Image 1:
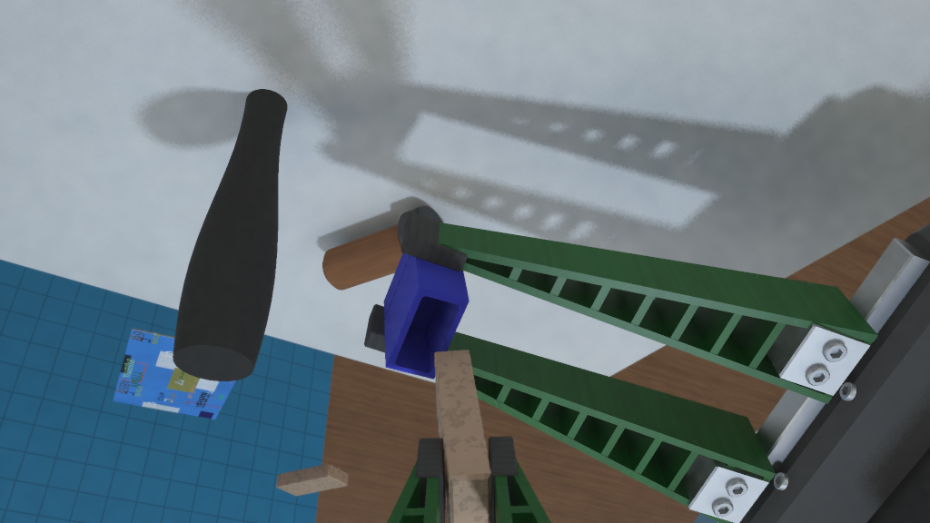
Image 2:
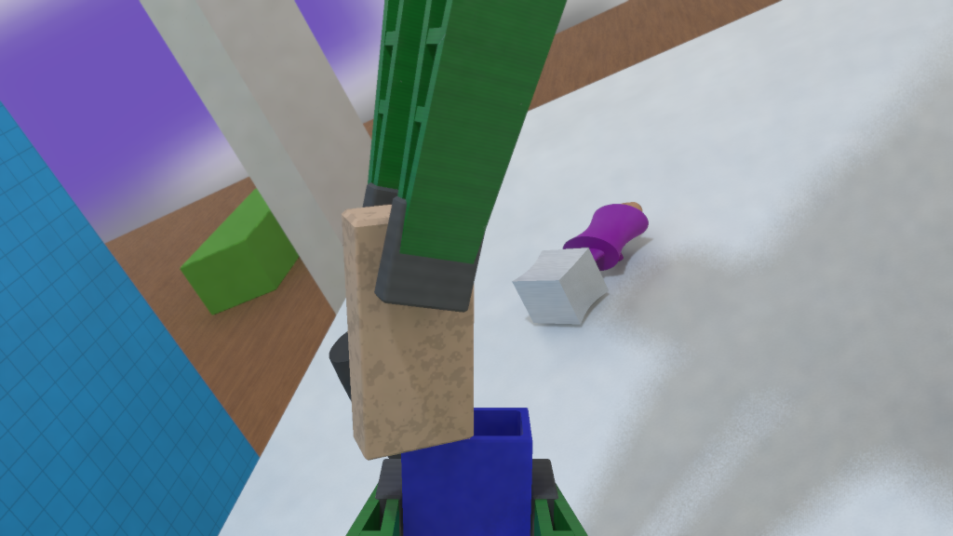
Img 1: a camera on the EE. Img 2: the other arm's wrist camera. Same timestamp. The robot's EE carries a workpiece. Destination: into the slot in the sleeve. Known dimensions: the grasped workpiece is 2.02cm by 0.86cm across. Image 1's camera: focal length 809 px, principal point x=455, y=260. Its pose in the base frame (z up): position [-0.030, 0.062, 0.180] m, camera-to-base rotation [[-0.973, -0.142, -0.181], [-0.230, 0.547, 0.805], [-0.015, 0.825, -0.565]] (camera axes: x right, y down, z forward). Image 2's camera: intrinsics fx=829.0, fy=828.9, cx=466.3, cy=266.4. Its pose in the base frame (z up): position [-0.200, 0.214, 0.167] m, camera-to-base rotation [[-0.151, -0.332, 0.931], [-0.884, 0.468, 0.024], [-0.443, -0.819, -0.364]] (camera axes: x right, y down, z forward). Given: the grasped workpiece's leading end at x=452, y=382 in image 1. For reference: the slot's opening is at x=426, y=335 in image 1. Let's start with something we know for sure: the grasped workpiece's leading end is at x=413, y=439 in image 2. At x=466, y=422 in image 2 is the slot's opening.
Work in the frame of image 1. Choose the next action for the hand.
Twist the workpiece 22 degrees clockwise, as seen from its rear end. Shift the workpiece 4.9 mm to the left and 13.1 mm toward the viewer. Then guide it straight in.
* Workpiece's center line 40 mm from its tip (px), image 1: x=469, y=502
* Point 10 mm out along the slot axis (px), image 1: x=429, y=360
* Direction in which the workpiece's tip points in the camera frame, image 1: [-0.09, -0.49, 0.87]
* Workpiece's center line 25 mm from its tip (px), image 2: x=410, y=311
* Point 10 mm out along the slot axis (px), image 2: x=466, y=376
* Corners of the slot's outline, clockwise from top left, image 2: x=413, y=410, x=520, y=410, x=523, y=436, x=409, y=436
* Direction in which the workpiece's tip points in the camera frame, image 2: [0.00, 0.94, 0.34]
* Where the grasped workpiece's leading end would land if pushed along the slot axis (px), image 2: x=413, y=451
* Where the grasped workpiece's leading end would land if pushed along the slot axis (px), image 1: x=451, y=375
